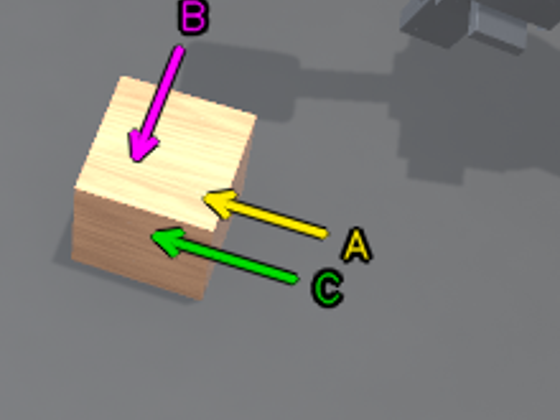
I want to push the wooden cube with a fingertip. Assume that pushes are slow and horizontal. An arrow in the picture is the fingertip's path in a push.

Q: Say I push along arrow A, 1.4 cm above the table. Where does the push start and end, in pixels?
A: From (323, 233) to (209, 198)

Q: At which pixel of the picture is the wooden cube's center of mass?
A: (162, 189)

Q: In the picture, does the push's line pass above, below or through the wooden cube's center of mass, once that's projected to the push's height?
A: Above it

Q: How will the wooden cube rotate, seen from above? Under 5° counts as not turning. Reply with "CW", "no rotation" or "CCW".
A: CCW
